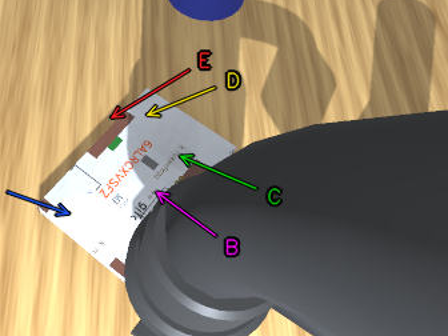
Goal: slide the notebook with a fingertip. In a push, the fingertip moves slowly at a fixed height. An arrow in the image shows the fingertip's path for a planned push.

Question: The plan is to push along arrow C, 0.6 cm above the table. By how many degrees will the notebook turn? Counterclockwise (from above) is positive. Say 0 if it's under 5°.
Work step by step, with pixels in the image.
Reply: The push goes from [256, 188] to [180, 156].
In the image, it goes mostly left.
The center of mass is at [138, 178].
The push's line passes above the center of mass.
Pushing left, above the center of mass, turns it counterclockwise.
Answer: 17
